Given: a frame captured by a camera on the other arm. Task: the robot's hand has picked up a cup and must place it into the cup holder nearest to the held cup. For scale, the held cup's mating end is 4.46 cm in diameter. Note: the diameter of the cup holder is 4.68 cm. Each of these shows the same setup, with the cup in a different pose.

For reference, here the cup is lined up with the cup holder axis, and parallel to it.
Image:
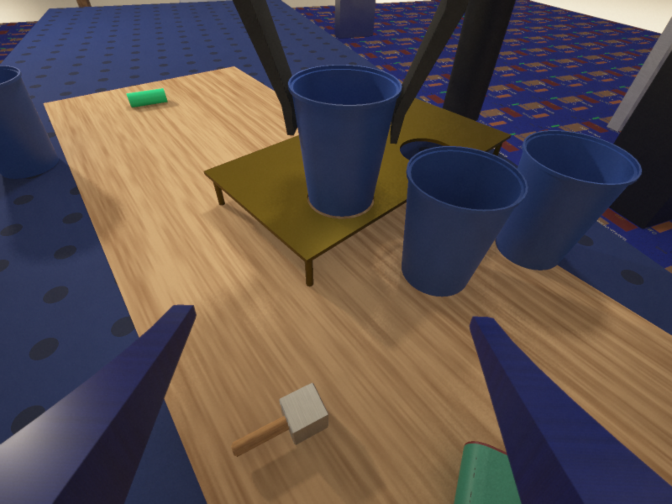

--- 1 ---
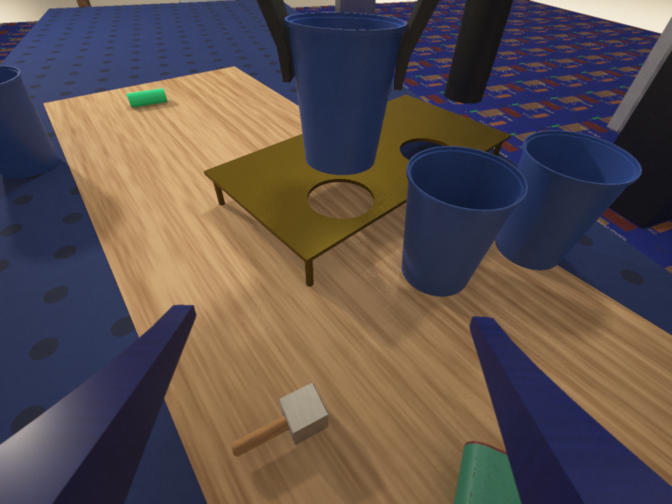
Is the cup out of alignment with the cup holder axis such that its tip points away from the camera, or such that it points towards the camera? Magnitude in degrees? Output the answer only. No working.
4° towards
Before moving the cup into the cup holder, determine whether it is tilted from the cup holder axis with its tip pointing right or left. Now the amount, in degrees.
0°
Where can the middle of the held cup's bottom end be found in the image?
(340, 158)
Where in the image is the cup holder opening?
(340, 197)
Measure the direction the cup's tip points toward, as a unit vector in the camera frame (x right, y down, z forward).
[-0.03, 0.77, 0.64]
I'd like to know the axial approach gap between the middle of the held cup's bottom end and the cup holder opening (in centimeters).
2.86

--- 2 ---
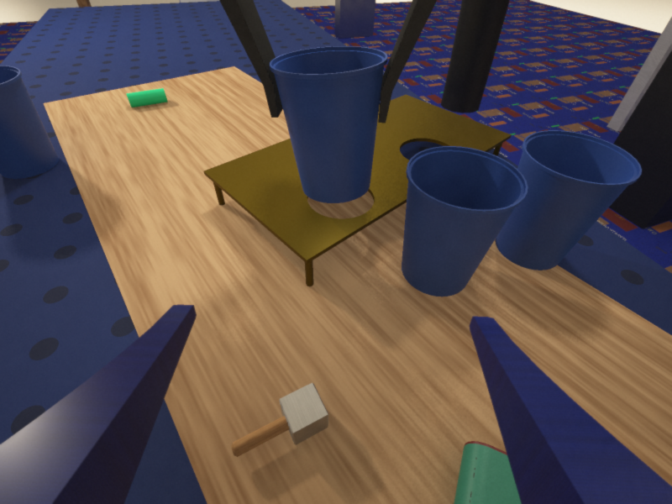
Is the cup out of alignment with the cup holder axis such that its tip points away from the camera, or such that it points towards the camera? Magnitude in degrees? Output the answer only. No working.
4° towards
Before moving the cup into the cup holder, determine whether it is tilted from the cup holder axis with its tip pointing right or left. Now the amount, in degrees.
4° right
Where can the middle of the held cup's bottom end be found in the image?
(336, 184)
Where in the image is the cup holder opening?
(340, 197)
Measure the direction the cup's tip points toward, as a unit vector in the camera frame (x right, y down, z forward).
[0.05, 0.76, 0.65]
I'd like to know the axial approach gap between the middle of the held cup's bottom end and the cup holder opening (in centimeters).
1.28
